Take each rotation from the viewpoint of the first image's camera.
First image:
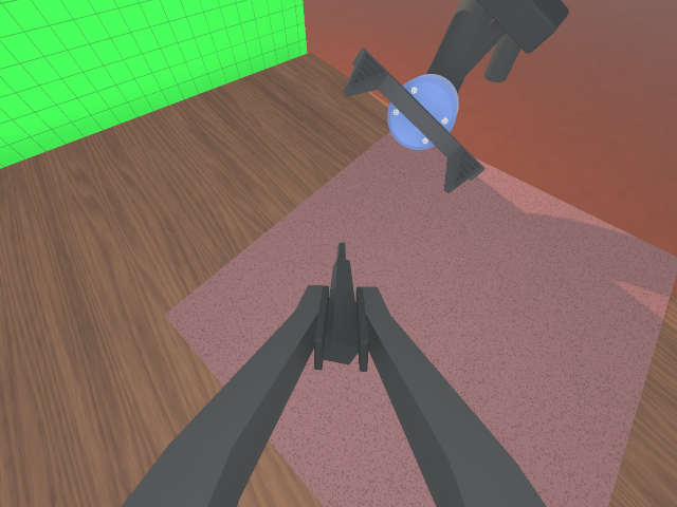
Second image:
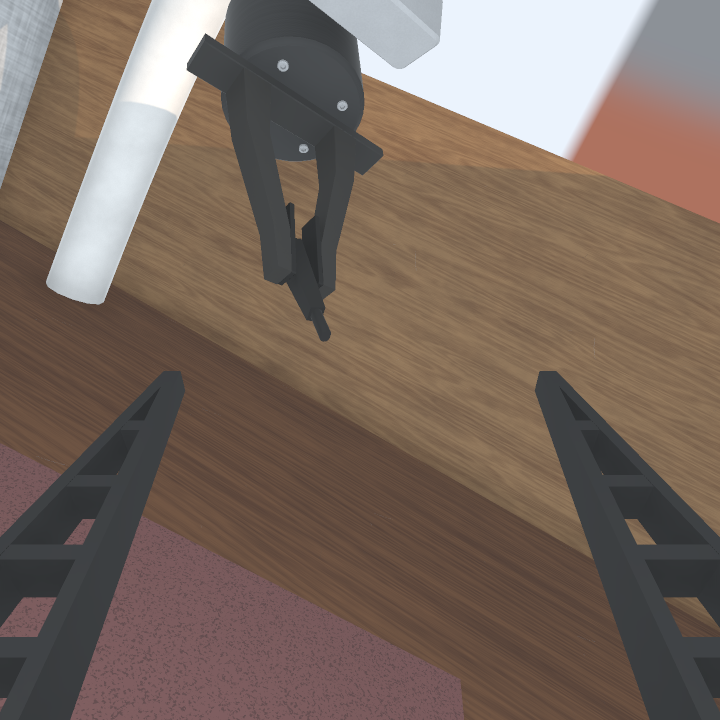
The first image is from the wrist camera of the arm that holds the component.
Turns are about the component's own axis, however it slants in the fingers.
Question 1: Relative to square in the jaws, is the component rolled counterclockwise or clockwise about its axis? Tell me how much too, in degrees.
Clockwise, 19 degrees
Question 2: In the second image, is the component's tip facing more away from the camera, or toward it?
Toward
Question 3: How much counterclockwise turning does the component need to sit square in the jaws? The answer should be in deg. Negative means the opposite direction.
+19
